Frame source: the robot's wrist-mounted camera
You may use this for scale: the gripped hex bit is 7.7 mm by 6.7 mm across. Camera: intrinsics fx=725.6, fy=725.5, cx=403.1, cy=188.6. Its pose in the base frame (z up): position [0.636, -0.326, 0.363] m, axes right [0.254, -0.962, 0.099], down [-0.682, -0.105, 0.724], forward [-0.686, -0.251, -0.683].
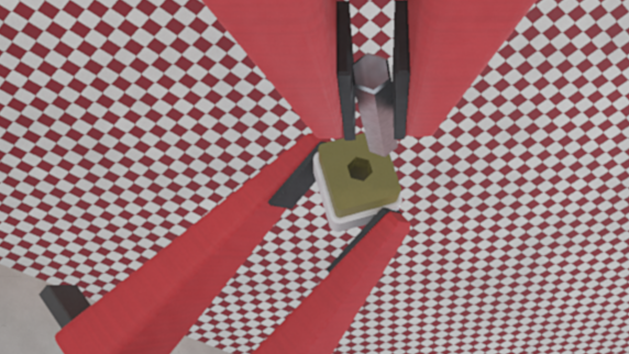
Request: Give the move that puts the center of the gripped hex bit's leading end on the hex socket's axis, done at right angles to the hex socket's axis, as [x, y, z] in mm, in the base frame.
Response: [3.6, 2.8, -7.7]
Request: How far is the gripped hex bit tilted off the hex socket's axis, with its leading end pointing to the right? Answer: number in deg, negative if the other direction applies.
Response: +6.4
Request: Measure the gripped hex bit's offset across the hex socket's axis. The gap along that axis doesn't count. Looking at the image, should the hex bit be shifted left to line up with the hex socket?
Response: Yes
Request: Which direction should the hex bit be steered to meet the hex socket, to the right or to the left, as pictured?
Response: It should be steered to the left.
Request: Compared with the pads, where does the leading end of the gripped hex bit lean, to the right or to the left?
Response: Right
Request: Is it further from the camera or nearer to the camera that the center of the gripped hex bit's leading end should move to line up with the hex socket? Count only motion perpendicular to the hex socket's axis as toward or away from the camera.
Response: Further
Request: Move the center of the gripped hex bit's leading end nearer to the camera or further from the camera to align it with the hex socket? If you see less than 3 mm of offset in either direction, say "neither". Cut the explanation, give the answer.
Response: Further
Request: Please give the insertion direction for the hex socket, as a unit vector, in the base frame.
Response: [-0.87, -0.16, -0.47]
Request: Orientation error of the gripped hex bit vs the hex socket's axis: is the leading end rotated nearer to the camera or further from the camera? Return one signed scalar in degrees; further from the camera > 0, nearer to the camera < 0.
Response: +6.4
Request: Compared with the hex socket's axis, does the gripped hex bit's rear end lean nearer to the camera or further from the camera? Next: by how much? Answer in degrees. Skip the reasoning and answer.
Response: Nearer, 6.4°
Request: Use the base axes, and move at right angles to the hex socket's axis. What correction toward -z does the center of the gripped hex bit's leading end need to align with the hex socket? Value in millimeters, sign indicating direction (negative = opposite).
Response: +7.7
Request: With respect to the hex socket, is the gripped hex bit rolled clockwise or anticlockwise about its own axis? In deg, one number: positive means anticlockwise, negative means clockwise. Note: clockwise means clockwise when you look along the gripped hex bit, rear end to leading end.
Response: -8.6
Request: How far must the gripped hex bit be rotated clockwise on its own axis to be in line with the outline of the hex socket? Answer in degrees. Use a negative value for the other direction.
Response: -8.6
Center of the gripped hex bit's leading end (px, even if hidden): [382, 141]
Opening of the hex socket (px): [359, 168]
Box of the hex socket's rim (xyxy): [347, 157, 372, 180]
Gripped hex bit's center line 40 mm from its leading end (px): [372, 85]
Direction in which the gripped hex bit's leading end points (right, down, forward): [0.01, 0.19, 0.98]
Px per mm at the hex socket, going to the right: 3.3
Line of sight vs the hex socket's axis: 17.8°
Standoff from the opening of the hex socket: 48.8 mm
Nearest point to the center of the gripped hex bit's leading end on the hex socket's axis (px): [372, 107]
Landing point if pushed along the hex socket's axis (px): [368, 196]
